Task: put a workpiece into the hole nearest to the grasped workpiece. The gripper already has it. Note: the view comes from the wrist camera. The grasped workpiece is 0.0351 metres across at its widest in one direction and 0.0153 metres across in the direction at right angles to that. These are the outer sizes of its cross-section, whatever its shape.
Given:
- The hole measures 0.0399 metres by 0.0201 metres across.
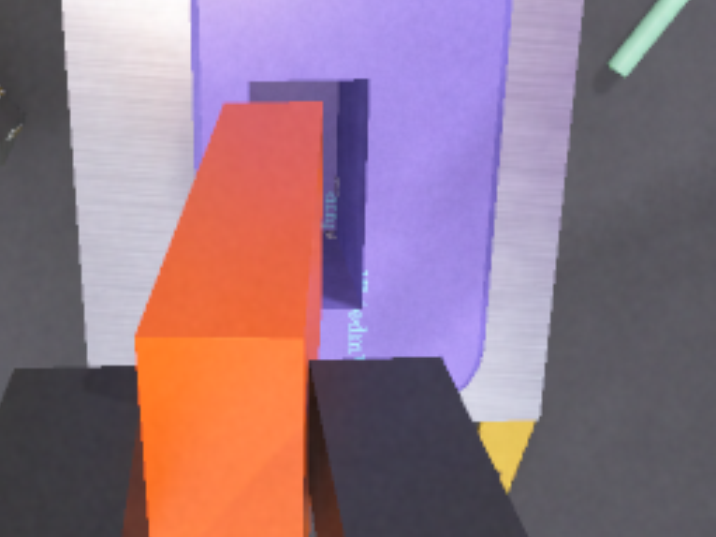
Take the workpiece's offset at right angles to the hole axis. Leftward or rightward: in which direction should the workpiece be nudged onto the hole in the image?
Rightward

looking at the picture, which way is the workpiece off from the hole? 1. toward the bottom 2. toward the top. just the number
2

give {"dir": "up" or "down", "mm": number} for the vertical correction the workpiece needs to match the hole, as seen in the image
{"dir": "down", "mm": 1}

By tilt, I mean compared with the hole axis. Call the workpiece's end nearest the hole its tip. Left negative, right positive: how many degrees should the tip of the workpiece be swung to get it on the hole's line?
-6°

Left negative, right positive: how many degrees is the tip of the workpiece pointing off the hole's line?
6°

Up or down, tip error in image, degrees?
Up 4°
